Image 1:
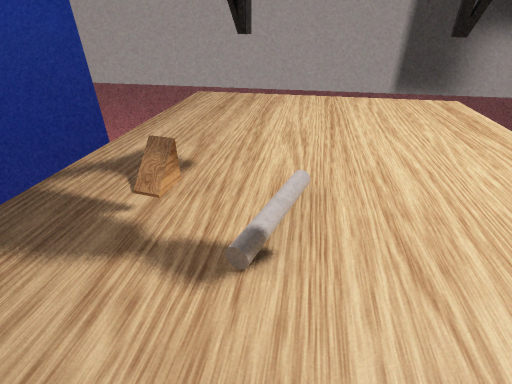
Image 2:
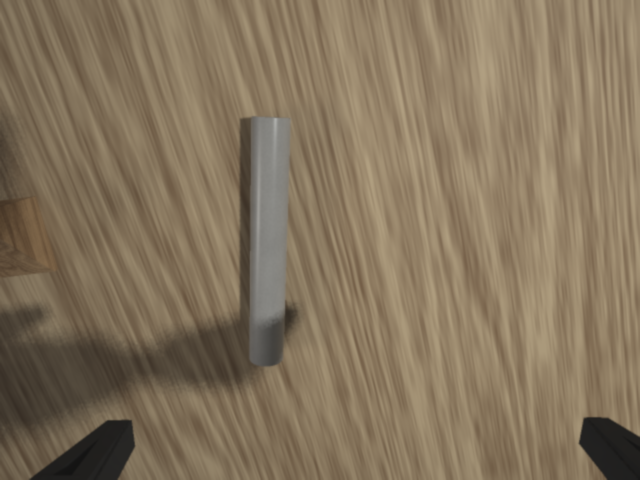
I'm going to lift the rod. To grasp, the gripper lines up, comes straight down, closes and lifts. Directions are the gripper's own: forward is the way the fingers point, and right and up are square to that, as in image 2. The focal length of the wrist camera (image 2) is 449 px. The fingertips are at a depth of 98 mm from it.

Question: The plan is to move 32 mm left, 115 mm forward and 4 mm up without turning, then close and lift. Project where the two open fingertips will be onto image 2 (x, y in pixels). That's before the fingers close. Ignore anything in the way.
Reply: (158, 254) and (371, 254)

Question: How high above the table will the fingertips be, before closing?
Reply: 12 mm

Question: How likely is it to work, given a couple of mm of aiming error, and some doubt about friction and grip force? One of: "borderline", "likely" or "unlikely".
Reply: borderline
